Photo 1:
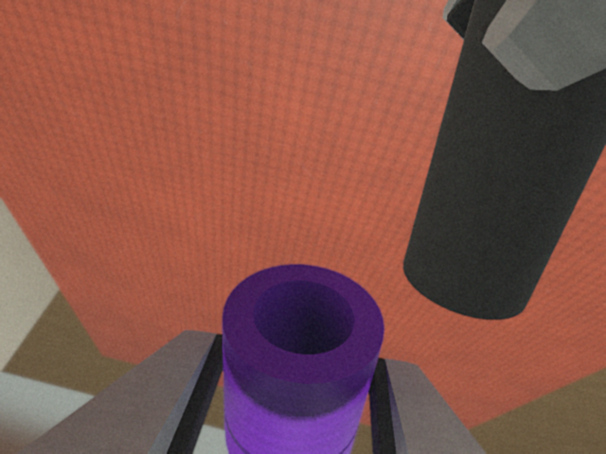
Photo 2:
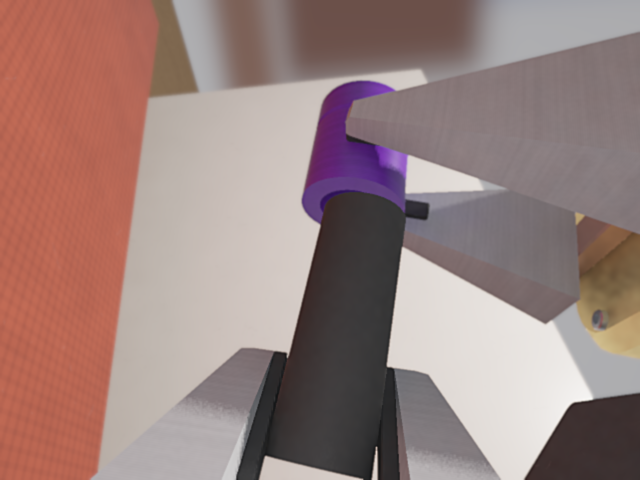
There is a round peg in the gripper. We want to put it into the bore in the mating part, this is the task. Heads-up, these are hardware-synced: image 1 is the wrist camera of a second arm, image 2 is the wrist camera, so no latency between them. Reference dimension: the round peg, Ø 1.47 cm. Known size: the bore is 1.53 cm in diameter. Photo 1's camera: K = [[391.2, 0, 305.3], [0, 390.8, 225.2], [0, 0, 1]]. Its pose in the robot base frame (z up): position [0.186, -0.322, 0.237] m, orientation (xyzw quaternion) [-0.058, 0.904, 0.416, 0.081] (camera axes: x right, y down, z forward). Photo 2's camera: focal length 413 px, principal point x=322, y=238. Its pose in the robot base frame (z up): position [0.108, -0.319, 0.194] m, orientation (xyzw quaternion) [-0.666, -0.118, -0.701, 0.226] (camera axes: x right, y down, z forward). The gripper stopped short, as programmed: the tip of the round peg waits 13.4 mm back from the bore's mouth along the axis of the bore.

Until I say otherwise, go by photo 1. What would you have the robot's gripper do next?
Swing the round peg's back end 3° toward the camera, pivoting on its leading end. Move the round peg 19.1 mm left. Then push it straight in.
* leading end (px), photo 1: x=462, y=278
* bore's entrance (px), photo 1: x=304, y=313
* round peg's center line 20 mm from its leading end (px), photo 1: x=523, y=114
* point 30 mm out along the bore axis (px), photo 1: x=329, y=116
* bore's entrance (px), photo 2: x=351, y=208
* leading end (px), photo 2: x=364, y=216
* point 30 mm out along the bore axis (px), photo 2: x=334, y=334
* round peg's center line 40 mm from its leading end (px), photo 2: x=317, y=468
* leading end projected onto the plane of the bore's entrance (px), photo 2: x=371, y=157
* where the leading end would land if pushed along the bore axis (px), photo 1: x=433, y=351
